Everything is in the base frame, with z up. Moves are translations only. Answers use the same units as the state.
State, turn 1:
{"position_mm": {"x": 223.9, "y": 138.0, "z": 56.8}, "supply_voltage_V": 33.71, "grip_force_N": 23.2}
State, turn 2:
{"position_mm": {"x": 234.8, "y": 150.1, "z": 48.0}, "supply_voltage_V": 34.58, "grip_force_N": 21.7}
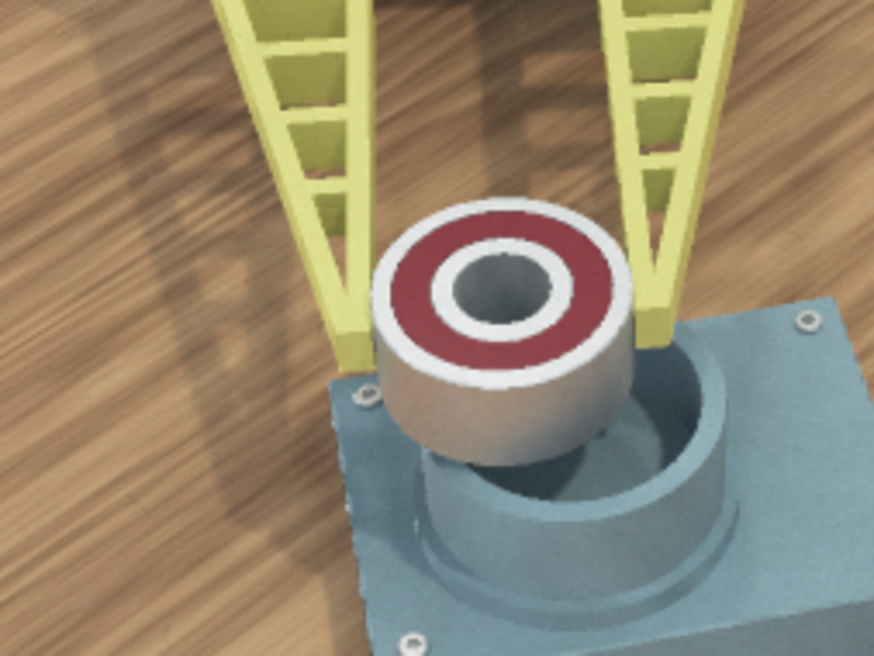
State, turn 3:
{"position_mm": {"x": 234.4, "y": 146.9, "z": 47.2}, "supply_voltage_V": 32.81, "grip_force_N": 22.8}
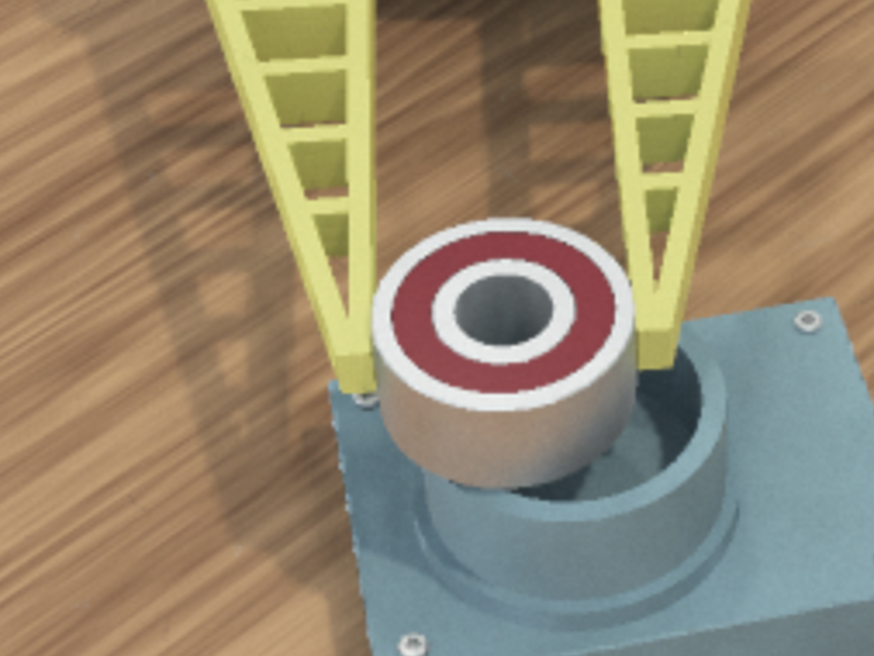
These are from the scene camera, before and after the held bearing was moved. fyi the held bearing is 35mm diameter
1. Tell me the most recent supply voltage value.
32.81 V

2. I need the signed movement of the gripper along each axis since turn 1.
{"x": 10.5, "y": 8.9, "z": -9.6}

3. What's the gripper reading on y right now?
146.9 mm
